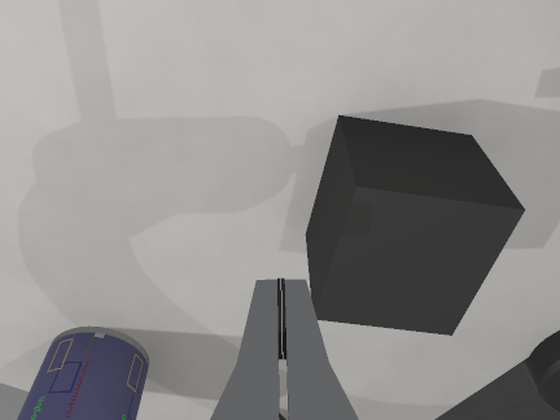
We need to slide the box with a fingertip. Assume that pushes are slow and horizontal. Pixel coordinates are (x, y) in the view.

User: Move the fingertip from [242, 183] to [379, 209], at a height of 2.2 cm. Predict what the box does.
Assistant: It slides along with almost no turn.
